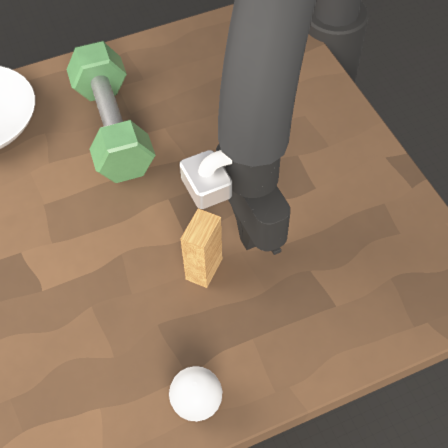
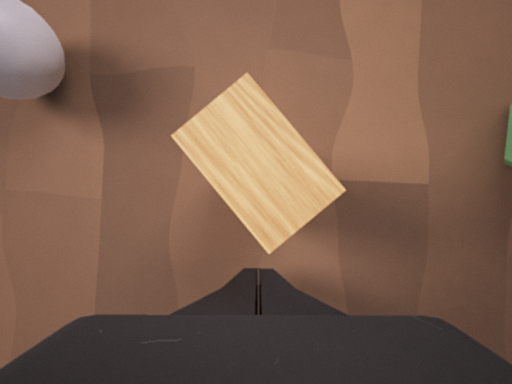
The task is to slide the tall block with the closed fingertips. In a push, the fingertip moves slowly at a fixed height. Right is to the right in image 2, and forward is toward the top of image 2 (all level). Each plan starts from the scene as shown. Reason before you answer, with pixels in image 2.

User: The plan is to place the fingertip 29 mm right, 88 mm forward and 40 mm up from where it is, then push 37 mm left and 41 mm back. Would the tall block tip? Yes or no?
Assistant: Center of mass: [258, 176]
Path: [333, 88] to [237, 195]
The push is 55 mm up, and the edge of the base is 13 mm past the center of mass.
Tipping takes table friction over about 0.2, and most tables have more.
Answer: Yes

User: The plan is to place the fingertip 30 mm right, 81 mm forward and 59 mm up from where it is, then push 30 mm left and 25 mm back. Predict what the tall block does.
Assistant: Center of mass: [258, 176]
Path: [359, 82] to [257, 167]
The push is 75 mm up, and the edge of the base is 13 mm past the center of mass.
Tipping takes table friction over about 0.2, and most tables have more.
Answer: It starts to tip over.
